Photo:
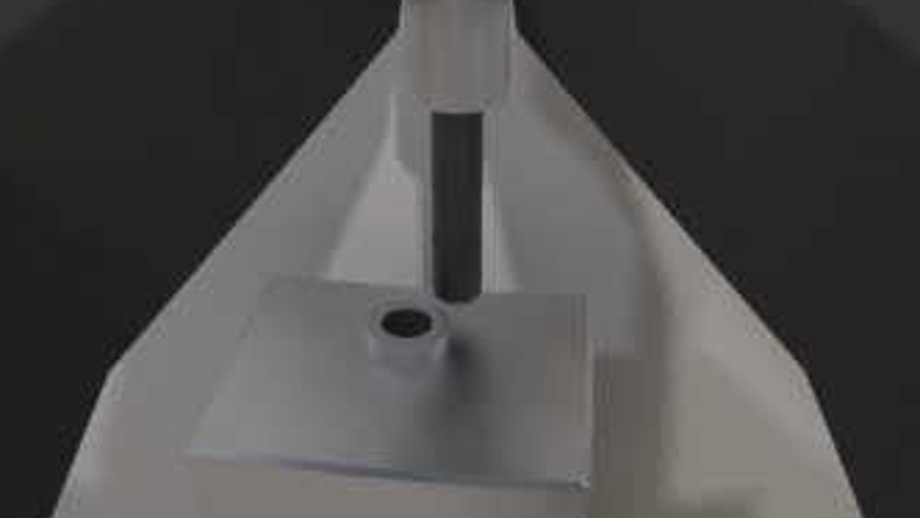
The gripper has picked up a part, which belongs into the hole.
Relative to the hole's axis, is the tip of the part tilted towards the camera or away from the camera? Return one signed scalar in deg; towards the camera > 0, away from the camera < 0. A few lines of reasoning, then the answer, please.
Tip at (457, 296)
30 mm back along its center line: (457, 91)
If it were straight, that would be at (457, 91)
The difference has a component of 0.0 px towards the camera
At about 3.41 px/mm, that's 0.0 / 3.41 = 0.0 mm
Its rear end leans asin(0.0 / 30) = 0° that way
=> 0
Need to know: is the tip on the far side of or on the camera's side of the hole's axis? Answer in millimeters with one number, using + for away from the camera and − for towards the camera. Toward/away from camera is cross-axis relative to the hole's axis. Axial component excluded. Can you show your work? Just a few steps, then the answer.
Tip at (457, 296), hole at (406, 323)
Gap along the axis ≈ 0.1 mm
Pushed straight in, it lands at (457, 296)
Its miss has a component of 25.9 px away from the camera
Scale that way ≈ 4.41 px/mm
Offset = 25.9 / 4.41 = 5.9 mm
=> +5.9
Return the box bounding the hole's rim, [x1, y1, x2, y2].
[380, 308, 432, 338]
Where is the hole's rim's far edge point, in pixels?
(407, 308)
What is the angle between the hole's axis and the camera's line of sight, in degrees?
54 degrees
